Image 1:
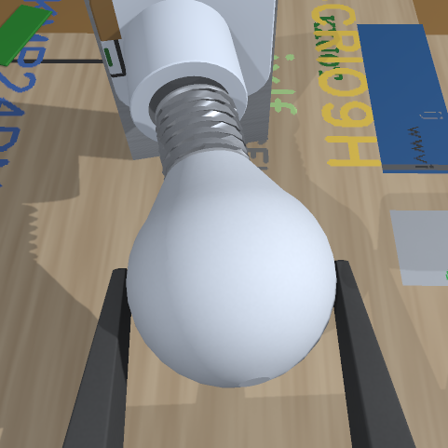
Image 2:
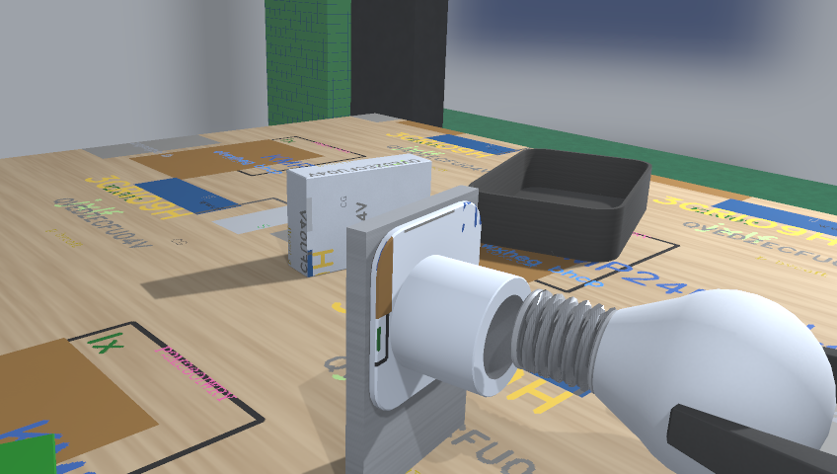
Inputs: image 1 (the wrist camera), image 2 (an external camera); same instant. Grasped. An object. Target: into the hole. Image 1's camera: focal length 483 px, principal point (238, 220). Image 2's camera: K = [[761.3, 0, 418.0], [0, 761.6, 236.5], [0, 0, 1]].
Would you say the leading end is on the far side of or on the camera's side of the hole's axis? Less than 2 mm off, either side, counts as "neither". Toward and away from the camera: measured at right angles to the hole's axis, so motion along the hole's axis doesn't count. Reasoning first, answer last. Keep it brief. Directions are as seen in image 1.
Image 1: leading end at (194, 113), hole at (190, 108)
Image 2: leading end at (528, 328), hole at (505, 337)
Let g be the gap along the axis, d the offset away from image 1's camera, and s the offset to the right in image 1
s ≈ 1.2 mm
In image 1 it looks 1.7 mm out along the axis: 0.72 g + 0.7 d = 1.7
In image 2 it looks -4.7 mm across the axis (down is positive): 0.85 d - 0.52 s = -4.7
Solving: g = 7.0 mm, d = -4.8 mm
=> camera's side
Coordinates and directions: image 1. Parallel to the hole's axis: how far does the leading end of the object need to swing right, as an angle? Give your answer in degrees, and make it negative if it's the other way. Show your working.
Leading end at (194, 113)
50 mm back along its center line: (226, 254)
If it were straight, that would be at (222, 253)
The difference has a component of 3.0 px right
At about 3.85 px/mm, that's 3.0 / 3.85 = 0.8 mm
Its rear end leans asin(0.8 / 50) = 1° that way, so its leading end points left
=> +1
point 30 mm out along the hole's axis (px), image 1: (204, 181)
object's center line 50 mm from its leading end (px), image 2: (696, 379)
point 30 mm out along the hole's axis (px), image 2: (597, 366)
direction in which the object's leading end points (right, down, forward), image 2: [-0.83, -0.21, 0.51]
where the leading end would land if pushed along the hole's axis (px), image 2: (507, 321)
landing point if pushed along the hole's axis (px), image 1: (191, 97)
